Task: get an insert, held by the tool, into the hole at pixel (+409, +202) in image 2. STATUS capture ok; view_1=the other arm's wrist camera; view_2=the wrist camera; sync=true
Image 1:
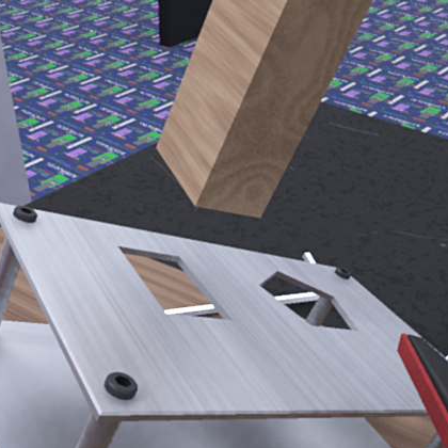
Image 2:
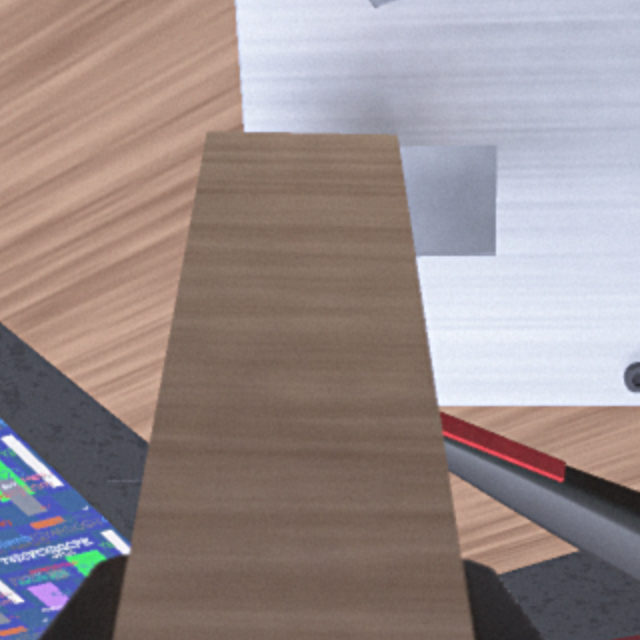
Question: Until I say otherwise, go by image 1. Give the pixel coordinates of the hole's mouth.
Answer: [173, 281]
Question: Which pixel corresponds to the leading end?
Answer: [206, 181]
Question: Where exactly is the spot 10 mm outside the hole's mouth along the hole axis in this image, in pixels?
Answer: [191, 243]
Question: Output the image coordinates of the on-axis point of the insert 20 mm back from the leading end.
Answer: [242, 101]
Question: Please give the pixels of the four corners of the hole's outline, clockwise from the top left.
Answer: [117, 245], [179, 256], [232, 320], [166, 313]
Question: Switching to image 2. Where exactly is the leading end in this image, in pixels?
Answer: [301, 191]
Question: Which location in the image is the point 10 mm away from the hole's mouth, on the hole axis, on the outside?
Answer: [407, 221]
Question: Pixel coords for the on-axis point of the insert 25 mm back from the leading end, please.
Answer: [300, 261]
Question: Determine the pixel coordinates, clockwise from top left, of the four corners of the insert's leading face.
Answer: [206, 130], [397, 134], [391, 250], [209, 246]
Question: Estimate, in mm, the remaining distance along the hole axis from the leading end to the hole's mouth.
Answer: 20 mm
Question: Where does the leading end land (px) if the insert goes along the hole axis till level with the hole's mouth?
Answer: [314, 155]
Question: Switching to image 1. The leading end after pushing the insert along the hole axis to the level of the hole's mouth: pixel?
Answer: [173, 253]
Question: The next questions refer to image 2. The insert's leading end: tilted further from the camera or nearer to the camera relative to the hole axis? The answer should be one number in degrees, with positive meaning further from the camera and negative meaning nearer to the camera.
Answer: -3.0
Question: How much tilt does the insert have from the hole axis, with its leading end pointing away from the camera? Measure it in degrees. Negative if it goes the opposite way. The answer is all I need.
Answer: -3.0
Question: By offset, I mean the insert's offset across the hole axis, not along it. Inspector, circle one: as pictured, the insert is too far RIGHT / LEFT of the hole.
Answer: Left
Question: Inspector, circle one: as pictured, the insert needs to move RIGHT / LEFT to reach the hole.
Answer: Right
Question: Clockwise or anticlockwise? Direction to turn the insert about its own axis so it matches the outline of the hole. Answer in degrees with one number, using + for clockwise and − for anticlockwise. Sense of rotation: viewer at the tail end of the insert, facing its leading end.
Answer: -4.0
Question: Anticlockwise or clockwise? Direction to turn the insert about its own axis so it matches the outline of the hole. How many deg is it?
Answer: 4.0° anticlockwise
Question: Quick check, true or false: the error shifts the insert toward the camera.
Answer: True
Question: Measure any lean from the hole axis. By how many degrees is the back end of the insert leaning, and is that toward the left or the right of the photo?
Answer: 6.4°, toward the right.
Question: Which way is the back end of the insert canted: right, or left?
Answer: It's canted right.
